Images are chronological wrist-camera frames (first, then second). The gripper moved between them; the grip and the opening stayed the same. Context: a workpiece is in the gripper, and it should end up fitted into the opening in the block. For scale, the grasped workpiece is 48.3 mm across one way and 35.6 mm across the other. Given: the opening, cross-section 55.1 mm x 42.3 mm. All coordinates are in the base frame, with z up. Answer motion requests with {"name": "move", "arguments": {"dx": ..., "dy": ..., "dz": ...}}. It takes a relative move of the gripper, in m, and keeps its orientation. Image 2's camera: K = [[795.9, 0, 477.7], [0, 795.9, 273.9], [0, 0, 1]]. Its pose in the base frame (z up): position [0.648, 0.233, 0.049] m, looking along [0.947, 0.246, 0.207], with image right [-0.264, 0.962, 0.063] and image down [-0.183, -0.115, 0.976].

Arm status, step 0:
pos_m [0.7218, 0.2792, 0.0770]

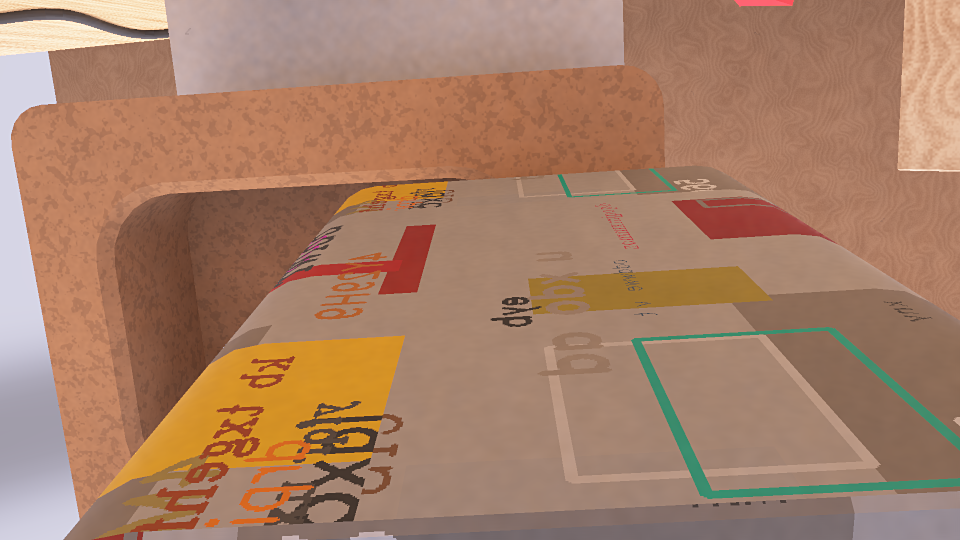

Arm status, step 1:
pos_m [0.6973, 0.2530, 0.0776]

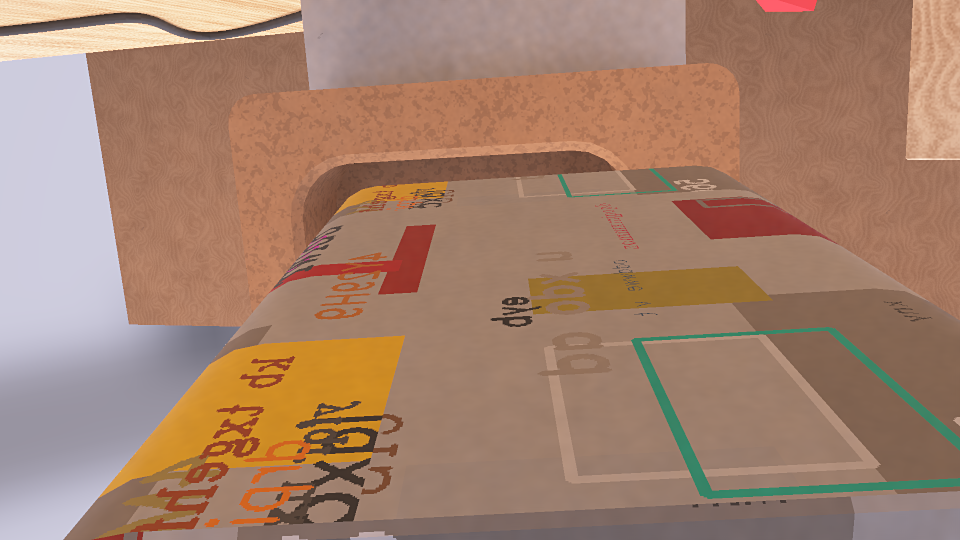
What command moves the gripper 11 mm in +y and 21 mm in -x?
{"name": "move", "arguments": {"dx": -0.0210, "dy": 0.0110, "dz": 0.0000}}

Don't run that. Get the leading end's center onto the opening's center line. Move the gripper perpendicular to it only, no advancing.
{"name": "move", "arguments": {"dx": 0.0044, "dy": -0.0121, "dz": 0.0033}}
